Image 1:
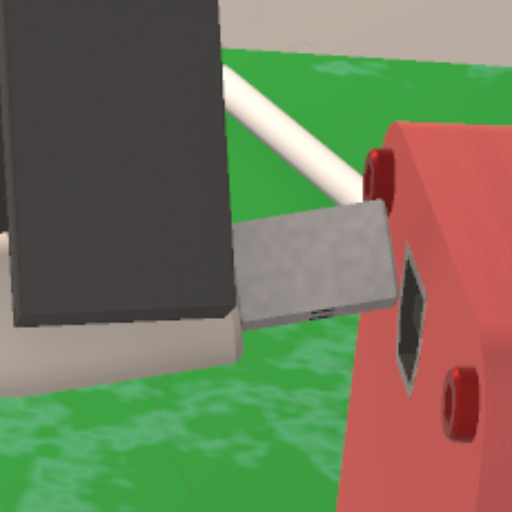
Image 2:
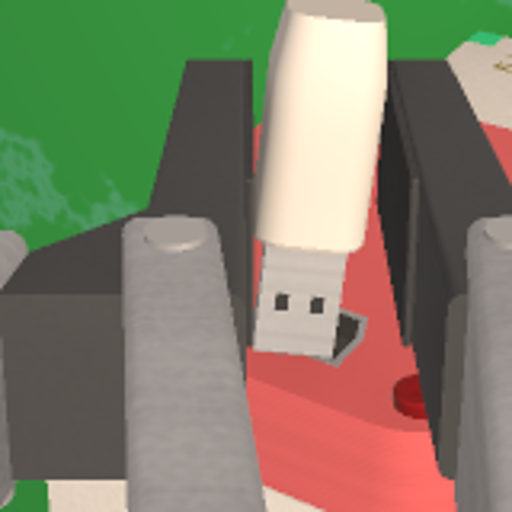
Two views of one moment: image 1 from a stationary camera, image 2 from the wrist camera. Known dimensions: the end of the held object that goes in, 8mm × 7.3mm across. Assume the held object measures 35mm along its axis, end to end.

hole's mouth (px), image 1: (410, 323)
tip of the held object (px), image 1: (389, 254)
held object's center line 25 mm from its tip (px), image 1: (59, 308)
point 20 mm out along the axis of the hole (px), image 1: (145, 313)
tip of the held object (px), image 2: (290, 339)
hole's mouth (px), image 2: (317, 329)
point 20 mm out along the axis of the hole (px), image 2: (319, 164)
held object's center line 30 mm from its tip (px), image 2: (329, 57)
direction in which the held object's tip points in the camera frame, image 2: [-0.11, 0.94, 0.32]
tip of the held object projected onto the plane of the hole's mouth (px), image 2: (290, 356)
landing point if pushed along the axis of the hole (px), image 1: (418, 255)
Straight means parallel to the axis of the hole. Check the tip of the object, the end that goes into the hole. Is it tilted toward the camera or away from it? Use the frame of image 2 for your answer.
Toward the camera
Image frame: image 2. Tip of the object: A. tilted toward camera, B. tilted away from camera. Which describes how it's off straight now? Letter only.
A
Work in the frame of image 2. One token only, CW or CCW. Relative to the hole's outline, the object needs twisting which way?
CW
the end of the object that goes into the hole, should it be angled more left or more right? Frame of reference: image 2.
right
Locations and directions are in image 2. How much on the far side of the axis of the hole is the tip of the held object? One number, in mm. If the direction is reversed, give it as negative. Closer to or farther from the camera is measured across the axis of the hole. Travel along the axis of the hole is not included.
-4.9
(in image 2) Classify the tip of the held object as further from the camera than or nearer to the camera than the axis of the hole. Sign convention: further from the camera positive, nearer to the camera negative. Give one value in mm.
-4.9
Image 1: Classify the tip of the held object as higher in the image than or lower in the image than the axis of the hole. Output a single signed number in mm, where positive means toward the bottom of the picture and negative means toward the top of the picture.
-5.2
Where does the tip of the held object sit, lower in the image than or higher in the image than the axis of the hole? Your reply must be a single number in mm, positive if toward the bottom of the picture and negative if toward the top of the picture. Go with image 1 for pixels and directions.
-5.2
